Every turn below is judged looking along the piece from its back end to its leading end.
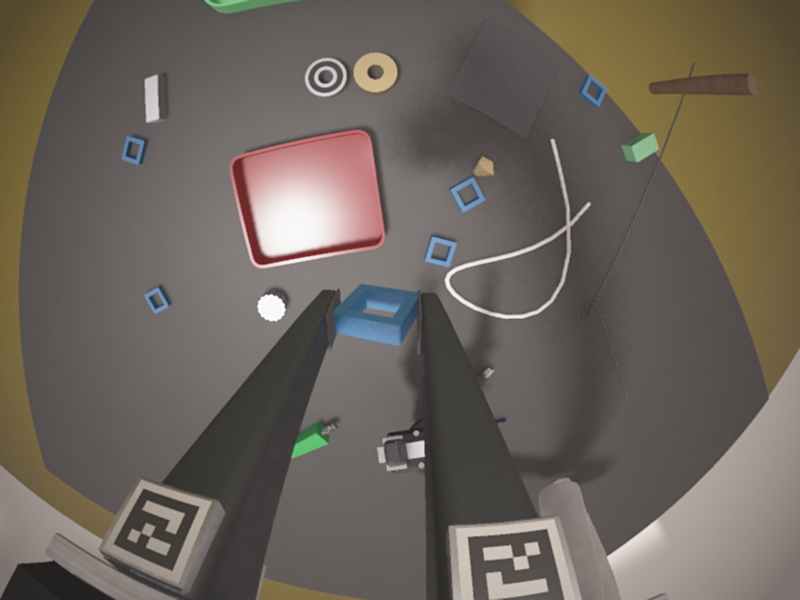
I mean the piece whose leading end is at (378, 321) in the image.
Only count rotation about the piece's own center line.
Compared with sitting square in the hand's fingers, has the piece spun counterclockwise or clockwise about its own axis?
clockwise
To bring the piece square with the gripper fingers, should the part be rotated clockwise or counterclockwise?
counterclockwise
